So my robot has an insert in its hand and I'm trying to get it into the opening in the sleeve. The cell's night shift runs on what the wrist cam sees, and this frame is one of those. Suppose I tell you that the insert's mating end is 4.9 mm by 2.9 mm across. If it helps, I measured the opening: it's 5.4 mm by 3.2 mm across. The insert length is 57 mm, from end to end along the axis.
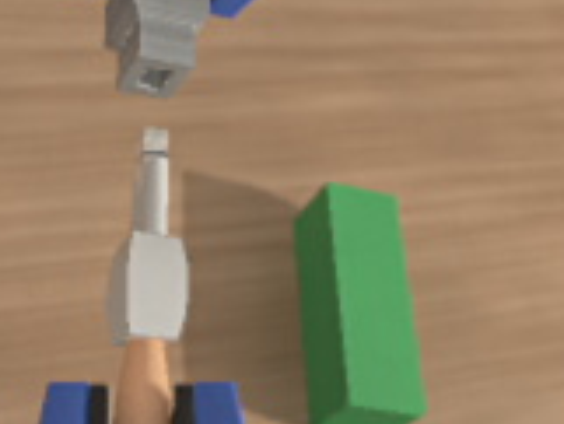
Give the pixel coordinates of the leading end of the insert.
(151, 135)

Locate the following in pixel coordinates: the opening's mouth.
(153, 79)

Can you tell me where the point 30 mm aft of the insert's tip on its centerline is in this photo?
(143, 372)

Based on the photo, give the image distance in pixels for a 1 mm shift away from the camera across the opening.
3.9

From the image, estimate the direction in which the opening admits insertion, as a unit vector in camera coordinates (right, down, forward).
[0.04, -0.95, 0.32]

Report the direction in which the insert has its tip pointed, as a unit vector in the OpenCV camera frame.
[0.04, -0.95, 0.32]

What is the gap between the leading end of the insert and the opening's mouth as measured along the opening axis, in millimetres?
7.9 mm

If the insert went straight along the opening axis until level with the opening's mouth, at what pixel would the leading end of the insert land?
(152, 78)

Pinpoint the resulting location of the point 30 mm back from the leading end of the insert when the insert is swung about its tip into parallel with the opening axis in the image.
(143, 372)

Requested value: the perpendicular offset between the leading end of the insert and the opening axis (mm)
0.1 mm
